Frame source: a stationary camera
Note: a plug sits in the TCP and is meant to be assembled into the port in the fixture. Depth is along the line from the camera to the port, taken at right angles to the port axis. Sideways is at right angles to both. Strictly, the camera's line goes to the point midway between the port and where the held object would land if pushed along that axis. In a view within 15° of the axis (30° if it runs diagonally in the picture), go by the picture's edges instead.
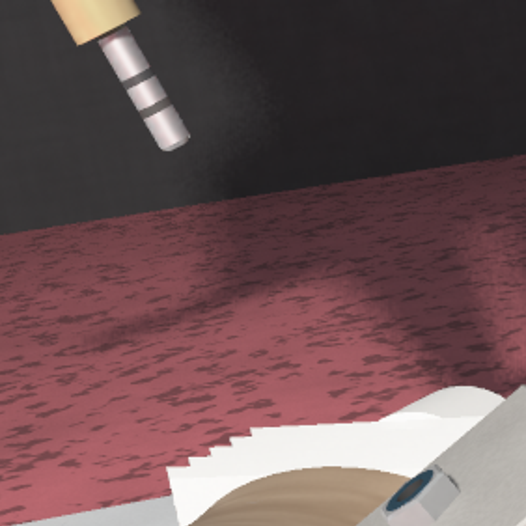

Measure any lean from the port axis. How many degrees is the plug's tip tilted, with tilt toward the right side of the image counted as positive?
-11°
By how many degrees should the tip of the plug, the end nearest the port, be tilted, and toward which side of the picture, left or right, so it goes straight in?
11° to the right
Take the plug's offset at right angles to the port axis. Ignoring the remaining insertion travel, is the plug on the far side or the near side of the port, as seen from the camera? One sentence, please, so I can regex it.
It is on the far side.
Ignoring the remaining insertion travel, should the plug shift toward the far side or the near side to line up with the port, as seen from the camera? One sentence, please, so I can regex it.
It should shift toward the near side.
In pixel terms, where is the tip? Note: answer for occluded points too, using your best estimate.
(177, 146)
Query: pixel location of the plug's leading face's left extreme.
(167, 151)
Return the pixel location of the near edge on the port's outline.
(412, 494)
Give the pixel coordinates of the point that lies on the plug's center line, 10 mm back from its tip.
(129, 63)
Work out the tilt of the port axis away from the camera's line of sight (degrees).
75
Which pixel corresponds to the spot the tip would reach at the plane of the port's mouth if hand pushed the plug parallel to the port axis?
(443, 450)
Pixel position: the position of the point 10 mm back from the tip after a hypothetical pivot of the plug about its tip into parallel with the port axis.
(114, 72)
